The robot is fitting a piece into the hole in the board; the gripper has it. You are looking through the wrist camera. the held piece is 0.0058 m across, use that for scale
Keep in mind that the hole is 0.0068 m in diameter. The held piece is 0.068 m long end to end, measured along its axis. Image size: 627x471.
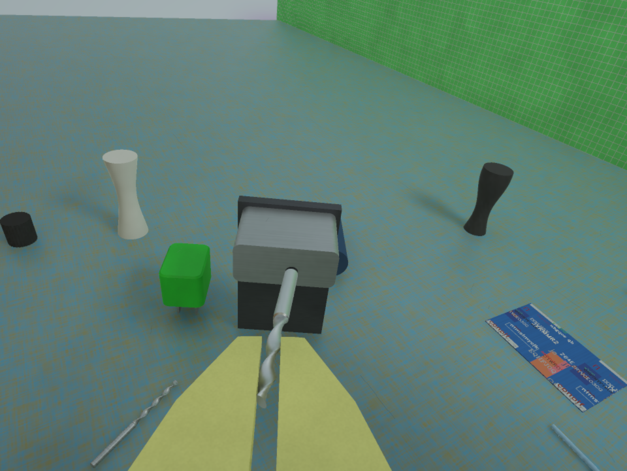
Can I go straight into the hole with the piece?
No. Tilt the piece's tail end 6 degrees right and 6 degrees away from the camera, pivoting on its leading end. Move the piece 24.5 mm away from the camera. Then guide it straight in.
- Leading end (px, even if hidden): [291, 273]
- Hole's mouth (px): [291, 271]
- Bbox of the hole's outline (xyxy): [285, 266, 297, 276]
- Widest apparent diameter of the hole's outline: 13 px
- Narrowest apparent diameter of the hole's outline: 10 px
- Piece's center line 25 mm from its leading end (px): [282, 310]
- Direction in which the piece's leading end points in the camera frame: [0.08, -0.48, 0.87]
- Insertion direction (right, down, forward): [-0.01, -0.58, 0.81]
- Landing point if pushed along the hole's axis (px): [293, 233]
